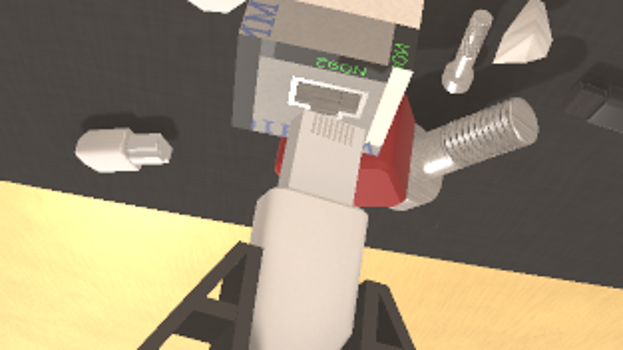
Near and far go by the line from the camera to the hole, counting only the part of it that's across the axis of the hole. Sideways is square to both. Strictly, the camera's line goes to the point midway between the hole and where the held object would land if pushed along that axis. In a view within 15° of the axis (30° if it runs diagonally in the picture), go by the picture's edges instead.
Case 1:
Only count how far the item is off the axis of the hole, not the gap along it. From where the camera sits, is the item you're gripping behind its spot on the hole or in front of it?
In front
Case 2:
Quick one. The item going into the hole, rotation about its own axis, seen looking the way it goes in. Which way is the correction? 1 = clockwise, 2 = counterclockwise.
2
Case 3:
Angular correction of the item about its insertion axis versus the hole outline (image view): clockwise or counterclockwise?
counterclockwise
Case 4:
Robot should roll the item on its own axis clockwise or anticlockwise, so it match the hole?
anticlockwise
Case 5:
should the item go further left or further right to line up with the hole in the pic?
further left
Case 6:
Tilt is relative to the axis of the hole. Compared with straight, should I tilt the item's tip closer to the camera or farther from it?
Farther from the camera.
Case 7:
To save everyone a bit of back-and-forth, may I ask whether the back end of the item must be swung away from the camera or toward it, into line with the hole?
Toward
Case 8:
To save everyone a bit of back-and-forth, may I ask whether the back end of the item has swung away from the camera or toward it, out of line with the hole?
Away
